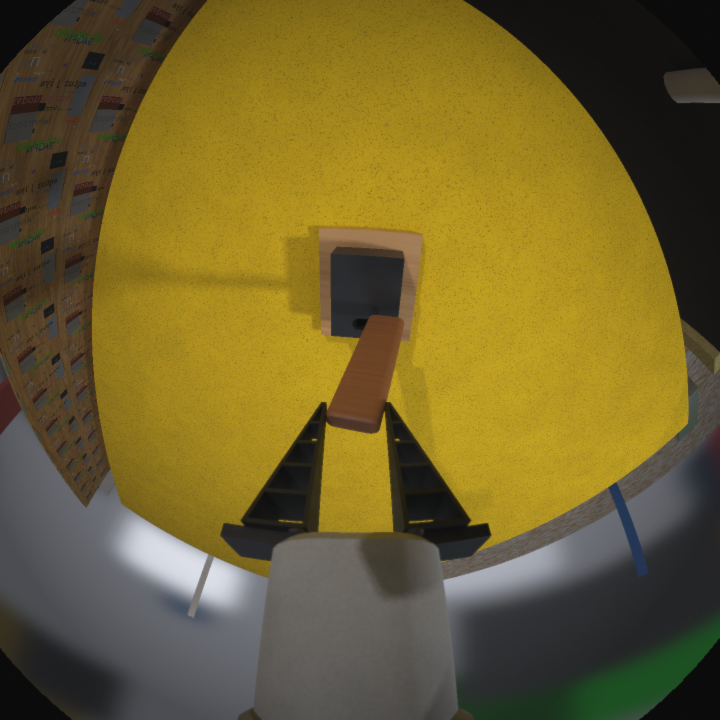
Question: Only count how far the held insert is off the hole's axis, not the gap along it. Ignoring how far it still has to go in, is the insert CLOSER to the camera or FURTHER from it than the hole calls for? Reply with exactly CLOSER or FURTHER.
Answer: CLOSER
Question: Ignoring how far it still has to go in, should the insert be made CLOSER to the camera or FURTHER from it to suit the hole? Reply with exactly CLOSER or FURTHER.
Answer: FURTHER
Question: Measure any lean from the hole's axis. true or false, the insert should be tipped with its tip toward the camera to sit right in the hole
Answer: false
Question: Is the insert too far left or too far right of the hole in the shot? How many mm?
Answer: Right, 14 mm
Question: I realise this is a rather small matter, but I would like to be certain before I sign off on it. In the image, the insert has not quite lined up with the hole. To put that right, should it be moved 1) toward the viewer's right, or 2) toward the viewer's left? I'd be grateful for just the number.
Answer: 2
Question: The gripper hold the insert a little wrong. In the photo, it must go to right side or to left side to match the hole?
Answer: Left side
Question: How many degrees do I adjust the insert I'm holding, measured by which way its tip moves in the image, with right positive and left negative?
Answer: -8°
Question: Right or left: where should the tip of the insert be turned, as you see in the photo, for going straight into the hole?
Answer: left
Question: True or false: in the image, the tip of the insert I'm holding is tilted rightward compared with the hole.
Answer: True
